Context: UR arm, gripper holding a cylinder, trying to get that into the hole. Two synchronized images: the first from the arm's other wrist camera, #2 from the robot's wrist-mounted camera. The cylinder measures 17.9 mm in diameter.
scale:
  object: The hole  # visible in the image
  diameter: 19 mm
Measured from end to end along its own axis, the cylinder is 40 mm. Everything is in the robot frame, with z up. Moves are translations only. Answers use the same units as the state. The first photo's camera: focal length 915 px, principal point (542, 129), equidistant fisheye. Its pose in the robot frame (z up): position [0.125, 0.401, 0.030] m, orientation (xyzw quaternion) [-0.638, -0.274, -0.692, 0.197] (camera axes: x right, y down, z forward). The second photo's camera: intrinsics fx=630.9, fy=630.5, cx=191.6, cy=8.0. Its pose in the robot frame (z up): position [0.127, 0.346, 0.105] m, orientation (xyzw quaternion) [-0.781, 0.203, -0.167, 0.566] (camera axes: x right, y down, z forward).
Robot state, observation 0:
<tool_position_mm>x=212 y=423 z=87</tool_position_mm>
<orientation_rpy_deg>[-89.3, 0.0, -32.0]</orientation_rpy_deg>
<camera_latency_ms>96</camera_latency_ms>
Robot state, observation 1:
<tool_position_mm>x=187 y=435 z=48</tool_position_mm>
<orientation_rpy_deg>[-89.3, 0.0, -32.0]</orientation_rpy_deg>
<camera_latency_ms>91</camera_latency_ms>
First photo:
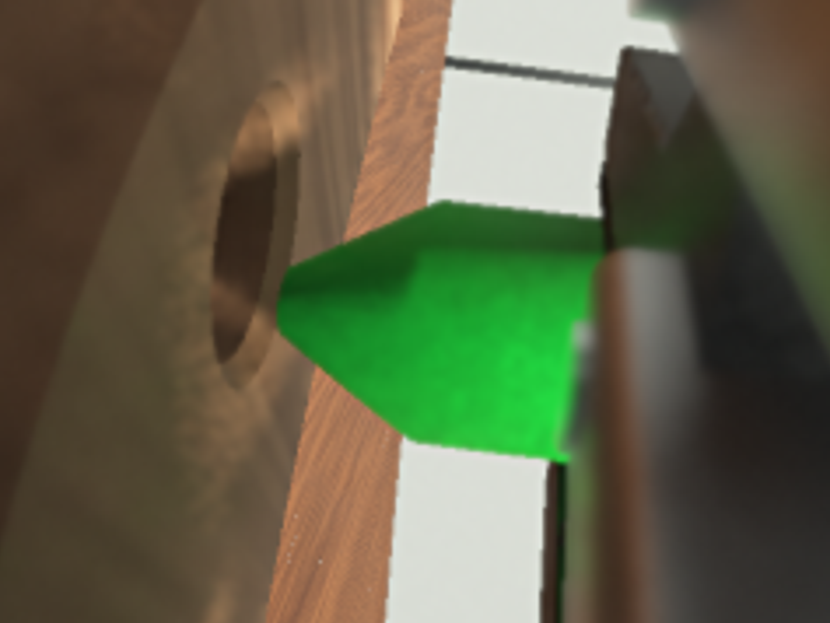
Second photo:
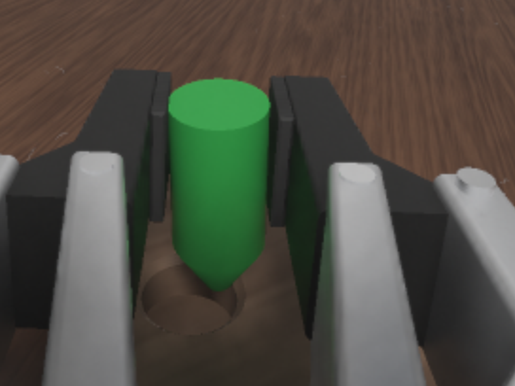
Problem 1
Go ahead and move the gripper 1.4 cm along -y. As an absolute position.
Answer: x=187 y=421 z=48
